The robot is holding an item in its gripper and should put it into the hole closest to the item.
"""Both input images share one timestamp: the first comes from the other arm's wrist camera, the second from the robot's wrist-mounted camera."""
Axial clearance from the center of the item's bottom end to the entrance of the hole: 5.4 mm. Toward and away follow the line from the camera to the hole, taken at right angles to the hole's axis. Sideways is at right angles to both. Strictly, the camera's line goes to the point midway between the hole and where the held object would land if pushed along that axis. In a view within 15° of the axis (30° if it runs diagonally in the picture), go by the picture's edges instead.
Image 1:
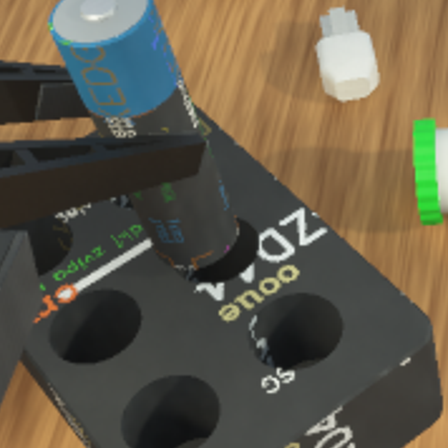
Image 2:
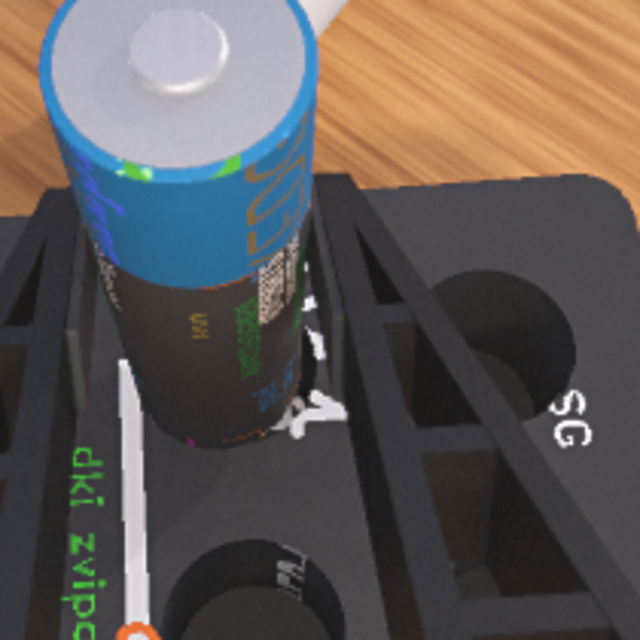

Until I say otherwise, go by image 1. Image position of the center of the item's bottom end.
x=196, y=236

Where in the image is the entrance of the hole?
x=215, y=249

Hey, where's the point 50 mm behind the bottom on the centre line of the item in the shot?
x=131, y=85

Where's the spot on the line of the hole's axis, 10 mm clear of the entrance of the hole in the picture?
x=205, y=222

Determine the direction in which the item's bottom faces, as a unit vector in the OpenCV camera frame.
[0.12, 0.61, 0.78]

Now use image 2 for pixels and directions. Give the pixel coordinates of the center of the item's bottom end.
x=217, y=370

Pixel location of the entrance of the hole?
x=232, y=364

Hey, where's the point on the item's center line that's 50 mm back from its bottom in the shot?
x=194, y=183

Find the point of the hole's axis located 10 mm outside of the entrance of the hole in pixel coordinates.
x=230, y=334

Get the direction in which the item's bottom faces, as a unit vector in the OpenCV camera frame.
[0.03, 0.43, 0.90]

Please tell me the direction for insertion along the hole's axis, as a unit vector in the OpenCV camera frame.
[0.03, 0.46, 0.89]

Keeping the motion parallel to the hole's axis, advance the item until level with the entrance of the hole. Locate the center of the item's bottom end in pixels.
x=218, y=385

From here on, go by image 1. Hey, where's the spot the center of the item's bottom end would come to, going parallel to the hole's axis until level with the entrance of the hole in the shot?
x=201, y=250

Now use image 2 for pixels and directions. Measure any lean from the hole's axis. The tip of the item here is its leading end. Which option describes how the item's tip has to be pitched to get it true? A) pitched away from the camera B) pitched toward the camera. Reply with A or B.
B

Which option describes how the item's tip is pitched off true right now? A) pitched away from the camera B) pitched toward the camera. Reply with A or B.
A

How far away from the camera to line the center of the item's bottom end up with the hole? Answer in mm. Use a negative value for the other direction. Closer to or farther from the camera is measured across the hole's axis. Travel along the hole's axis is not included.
2.7

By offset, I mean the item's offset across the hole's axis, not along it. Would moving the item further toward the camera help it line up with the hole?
No

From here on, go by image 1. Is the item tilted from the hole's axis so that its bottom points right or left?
Right
